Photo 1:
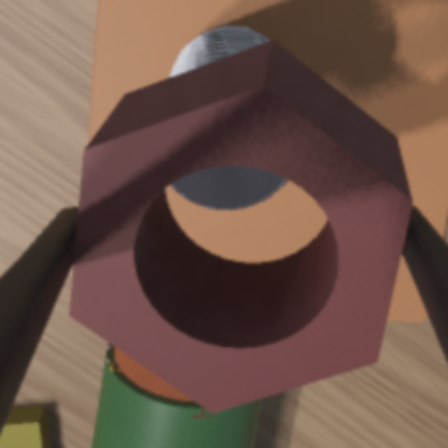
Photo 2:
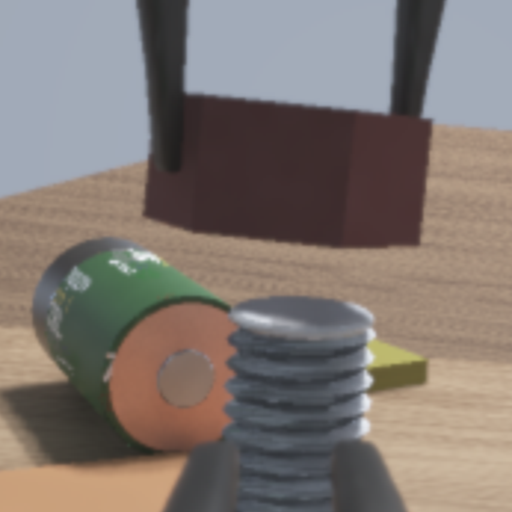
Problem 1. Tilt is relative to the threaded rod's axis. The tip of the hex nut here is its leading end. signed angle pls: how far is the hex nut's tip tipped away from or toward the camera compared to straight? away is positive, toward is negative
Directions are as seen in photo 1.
-3°
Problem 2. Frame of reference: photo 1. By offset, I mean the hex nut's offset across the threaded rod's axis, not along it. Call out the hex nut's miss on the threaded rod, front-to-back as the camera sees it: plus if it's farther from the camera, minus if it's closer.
+1.9 mm
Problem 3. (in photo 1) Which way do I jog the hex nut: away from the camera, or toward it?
toward
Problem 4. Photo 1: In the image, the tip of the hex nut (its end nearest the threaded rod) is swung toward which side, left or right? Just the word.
right
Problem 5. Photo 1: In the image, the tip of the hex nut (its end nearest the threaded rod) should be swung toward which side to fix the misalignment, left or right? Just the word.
left
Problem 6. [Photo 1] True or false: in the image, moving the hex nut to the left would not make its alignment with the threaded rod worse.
True
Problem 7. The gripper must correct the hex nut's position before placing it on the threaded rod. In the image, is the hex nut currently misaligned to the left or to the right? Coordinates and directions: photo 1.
To the right
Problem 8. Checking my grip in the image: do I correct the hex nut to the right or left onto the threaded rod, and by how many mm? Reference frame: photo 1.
Left, 3.7 mm
